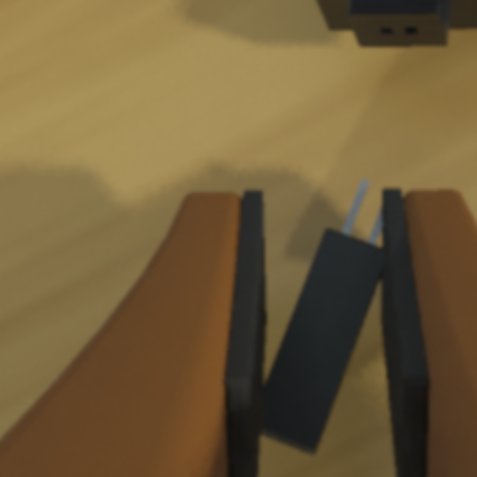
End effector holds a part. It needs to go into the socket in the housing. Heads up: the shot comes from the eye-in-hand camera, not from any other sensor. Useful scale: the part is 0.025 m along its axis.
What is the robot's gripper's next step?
Tilt the part's tail end 15° to the right and 4° nearer to the camera, pivoting on its tip. Twist it 12° anticlockwise, as seen from its tail end. Move the part 0.5 mm to the right. Then slide it straight in.
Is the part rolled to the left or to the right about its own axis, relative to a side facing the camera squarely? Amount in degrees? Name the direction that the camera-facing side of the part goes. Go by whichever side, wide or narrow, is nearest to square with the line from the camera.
Can't tell exactly from this view: probably between 18° left and 10° right. A closer look or another angle would help.
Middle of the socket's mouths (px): (398, 31)
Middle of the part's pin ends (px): (378, 185)
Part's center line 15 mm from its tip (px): (321, 336)
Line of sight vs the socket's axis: 61°
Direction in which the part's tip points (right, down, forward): [0.36, -0.85, 0.39]
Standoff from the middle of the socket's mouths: 16.6 mm
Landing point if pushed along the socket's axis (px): (392, 31)
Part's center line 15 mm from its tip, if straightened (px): (364, 344)
